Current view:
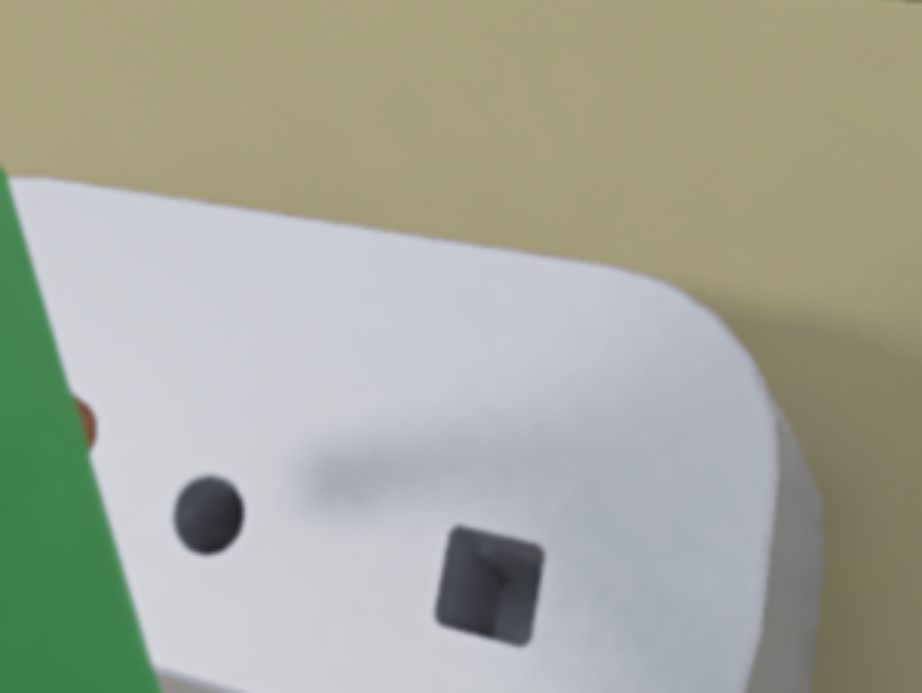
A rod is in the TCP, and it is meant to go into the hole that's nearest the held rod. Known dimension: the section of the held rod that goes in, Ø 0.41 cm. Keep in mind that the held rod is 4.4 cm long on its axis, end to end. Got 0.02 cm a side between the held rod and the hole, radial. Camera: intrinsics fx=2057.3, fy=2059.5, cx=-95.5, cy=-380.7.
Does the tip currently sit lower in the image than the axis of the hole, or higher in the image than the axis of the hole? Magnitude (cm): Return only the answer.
Higher, 0.05 cm
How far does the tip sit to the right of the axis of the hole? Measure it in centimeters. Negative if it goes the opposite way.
-0.27
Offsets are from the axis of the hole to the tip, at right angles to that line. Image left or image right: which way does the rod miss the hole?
Image left
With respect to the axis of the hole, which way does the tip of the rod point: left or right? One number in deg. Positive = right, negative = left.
+1
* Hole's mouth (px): [207, 514]
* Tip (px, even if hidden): [69, 436]
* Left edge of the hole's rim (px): [172, 520]
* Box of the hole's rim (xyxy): [172, 475, 243, 554]
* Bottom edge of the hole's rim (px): [211, 554]
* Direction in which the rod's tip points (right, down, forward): [0.48, 0.58, 0.66]
